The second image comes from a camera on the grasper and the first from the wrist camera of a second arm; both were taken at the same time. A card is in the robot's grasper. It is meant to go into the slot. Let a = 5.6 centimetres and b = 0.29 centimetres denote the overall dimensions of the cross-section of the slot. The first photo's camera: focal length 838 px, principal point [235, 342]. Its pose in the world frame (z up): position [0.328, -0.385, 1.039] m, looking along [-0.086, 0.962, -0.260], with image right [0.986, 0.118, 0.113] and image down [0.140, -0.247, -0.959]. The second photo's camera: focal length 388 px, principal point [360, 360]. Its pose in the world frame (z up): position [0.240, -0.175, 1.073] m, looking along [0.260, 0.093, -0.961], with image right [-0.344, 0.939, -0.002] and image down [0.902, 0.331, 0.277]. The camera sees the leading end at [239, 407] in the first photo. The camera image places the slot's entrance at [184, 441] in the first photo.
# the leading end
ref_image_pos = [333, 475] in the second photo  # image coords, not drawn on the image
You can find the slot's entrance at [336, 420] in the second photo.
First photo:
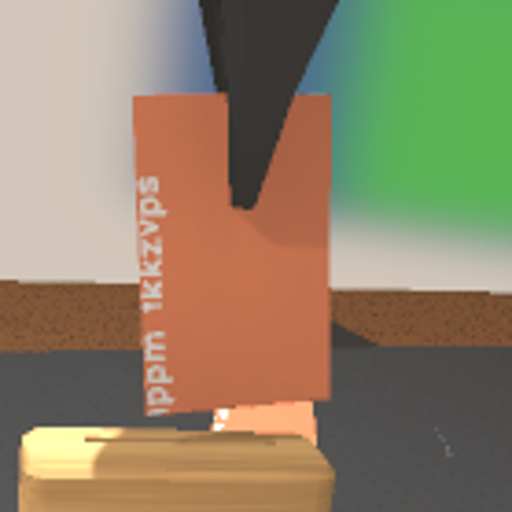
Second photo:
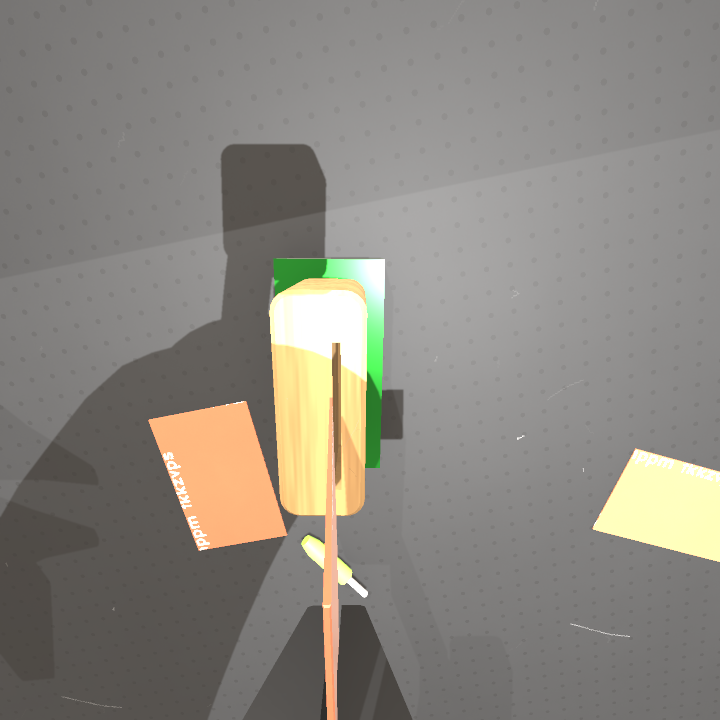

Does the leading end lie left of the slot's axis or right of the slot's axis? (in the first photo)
right
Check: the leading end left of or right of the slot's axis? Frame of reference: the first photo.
right
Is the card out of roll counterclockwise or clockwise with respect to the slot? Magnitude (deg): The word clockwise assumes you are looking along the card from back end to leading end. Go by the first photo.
counterclockwise, 1°
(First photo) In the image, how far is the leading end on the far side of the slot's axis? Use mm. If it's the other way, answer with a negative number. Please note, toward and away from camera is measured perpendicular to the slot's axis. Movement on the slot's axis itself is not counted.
3.0
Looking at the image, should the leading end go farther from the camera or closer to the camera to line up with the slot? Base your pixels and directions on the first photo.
closer
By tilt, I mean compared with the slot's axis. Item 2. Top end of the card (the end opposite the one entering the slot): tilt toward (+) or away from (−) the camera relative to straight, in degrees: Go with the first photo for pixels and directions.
-2°
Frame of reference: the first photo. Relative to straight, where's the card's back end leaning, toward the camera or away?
It's leaning away from the camera.
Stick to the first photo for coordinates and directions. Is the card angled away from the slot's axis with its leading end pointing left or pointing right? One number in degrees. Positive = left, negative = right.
-8
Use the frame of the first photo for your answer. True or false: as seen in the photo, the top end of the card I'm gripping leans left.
True
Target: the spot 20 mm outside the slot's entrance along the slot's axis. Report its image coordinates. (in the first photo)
[191, 374]
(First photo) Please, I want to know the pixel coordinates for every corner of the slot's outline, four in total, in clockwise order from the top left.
[84, 437], [276, 441], [279, 445], [85, 441]
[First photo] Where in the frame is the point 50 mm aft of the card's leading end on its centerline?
[236, 231]
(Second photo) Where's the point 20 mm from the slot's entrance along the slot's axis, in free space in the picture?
[333, 448]
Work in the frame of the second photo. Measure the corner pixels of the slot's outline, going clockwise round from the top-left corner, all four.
[331, 342], [340, 342], [341, 489], [333, 489]
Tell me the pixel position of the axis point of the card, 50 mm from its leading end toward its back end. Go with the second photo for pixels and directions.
[334, 585]
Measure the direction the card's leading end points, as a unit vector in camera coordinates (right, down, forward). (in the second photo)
[-0.07, -0.16, 0.98]
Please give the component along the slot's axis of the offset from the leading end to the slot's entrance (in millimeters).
11.0 mm
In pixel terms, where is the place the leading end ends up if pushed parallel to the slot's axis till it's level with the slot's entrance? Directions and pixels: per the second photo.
[335, 458]
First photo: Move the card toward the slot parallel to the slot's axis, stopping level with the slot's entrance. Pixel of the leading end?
[235, 442]
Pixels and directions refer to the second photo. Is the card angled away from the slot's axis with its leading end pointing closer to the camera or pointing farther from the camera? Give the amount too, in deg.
farther, 7°
